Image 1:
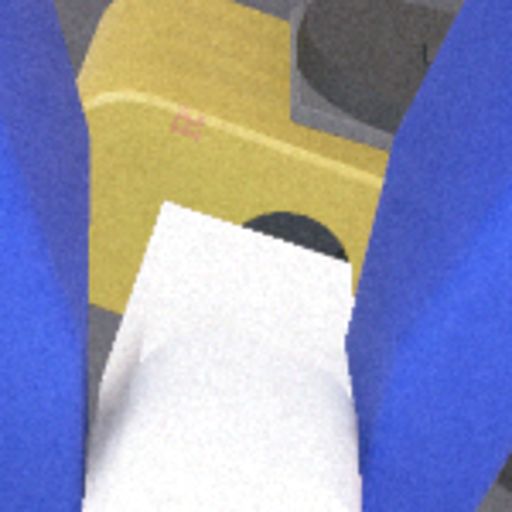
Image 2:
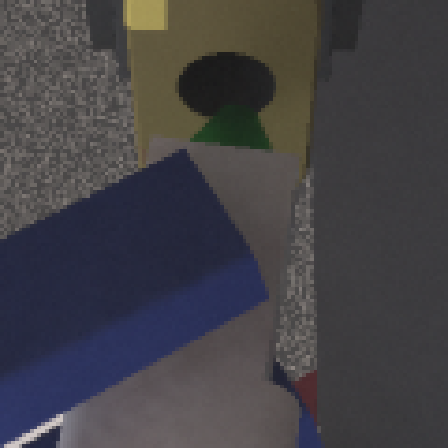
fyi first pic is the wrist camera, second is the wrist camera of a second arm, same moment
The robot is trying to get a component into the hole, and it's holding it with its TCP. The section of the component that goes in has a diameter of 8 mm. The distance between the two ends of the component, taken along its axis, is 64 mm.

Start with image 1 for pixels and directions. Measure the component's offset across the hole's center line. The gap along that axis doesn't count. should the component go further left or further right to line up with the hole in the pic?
further right

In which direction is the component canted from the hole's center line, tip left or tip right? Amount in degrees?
Left, 4°

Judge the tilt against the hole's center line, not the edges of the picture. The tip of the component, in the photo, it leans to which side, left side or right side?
left

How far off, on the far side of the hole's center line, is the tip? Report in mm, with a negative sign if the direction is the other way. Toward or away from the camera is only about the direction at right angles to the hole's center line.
0.5

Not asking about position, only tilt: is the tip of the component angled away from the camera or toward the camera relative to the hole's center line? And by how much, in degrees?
Away, 8°

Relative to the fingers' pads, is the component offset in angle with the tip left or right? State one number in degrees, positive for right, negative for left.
4
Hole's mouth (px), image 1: (284, 270)
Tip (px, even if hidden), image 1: (228, 269)
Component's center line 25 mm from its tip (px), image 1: (212, 457)
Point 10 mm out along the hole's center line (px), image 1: (266, 356)
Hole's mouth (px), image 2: (226, 87)
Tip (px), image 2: (238, 118)
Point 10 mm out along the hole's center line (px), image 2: (226, 187)
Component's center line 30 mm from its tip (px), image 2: (185, 414)
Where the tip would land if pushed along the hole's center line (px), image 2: (238, 114)
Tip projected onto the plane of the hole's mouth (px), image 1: (229, 265)

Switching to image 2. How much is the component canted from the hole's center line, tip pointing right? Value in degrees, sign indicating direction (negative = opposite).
9

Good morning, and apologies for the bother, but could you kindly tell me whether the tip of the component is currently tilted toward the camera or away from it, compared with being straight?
Away

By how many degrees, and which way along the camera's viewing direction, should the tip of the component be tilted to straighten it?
3° toward the camera
